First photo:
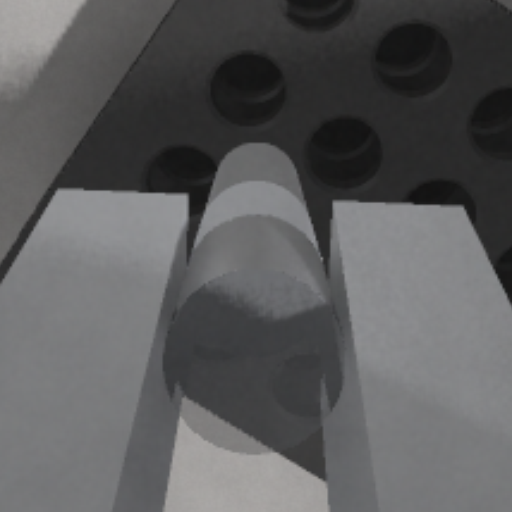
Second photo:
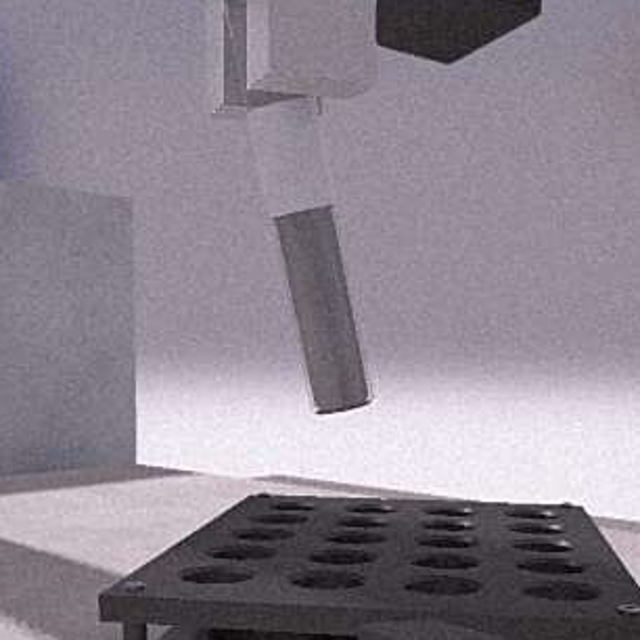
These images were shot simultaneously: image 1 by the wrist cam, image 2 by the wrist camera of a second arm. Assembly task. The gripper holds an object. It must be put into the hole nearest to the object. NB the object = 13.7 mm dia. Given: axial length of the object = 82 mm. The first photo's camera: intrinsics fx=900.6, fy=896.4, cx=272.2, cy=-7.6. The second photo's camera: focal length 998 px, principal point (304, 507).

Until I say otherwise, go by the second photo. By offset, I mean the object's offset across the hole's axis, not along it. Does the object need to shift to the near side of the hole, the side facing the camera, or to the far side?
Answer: near
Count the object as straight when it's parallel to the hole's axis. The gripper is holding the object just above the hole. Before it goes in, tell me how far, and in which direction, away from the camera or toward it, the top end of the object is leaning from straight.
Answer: 5.0 degrees, toward the camera
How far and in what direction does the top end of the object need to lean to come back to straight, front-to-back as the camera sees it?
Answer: 5.0° away from the camera
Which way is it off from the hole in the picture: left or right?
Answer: Right
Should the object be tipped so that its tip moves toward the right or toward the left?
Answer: Its tip should move toward the left.
